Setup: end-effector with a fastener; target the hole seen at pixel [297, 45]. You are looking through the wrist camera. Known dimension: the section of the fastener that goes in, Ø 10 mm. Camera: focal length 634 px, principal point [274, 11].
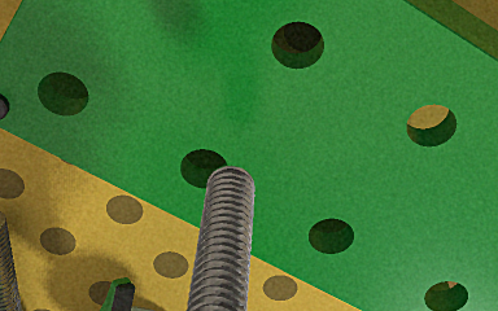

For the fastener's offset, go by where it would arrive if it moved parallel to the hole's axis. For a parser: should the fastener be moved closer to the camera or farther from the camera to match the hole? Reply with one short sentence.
It should be moved closer to the camera.
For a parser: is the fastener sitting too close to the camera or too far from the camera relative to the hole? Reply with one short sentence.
It is too far from the camera.
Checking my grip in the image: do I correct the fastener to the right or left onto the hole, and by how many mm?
Right, 13 mm
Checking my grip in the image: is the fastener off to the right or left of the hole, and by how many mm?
Left, 13 mm
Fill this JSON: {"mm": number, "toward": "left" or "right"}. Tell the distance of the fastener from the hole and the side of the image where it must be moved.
{"mm": 13, "toward": "right"}
